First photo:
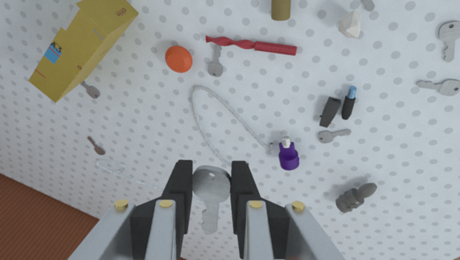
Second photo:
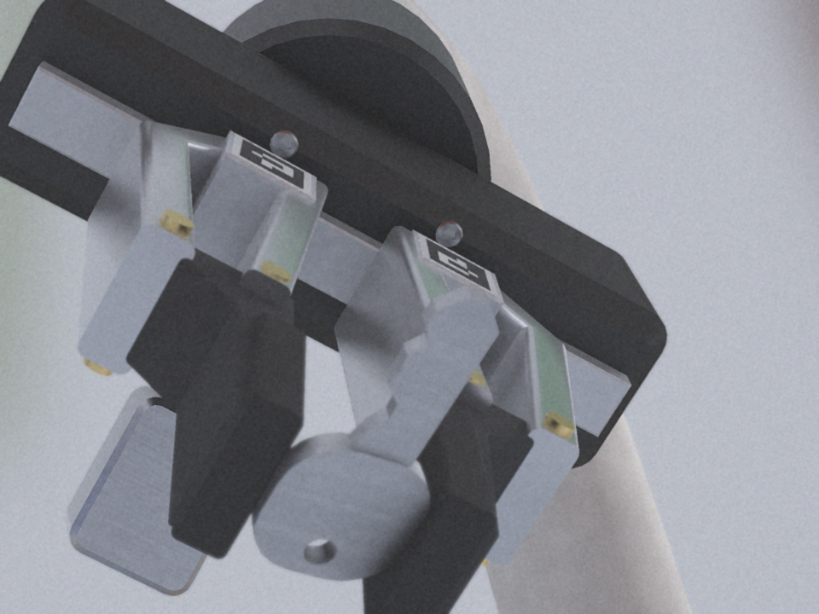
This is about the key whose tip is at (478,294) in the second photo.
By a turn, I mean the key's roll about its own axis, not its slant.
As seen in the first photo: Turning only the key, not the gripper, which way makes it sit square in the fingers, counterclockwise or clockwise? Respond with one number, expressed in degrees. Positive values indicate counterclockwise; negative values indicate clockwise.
16
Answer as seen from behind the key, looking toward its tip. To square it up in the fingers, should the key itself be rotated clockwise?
No
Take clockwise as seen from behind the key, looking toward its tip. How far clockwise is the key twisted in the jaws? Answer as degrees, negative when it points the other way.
16
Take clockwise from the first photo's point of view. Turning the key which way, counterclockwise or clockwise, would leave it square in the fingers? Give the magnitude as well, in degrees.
Counterclockwise, 16°
